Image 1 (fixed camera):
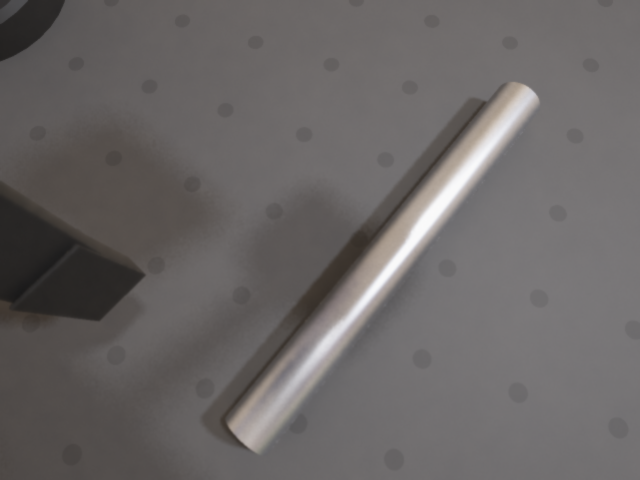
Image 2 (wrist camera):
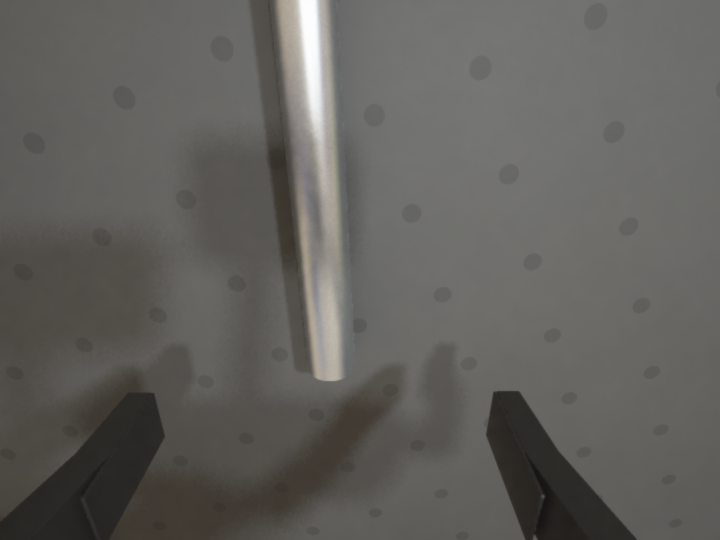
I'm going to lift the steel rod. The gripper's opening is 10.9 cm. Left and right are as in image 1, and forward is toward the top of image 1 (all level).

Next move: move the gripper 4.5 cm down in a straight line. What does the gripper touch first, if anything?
Nothing
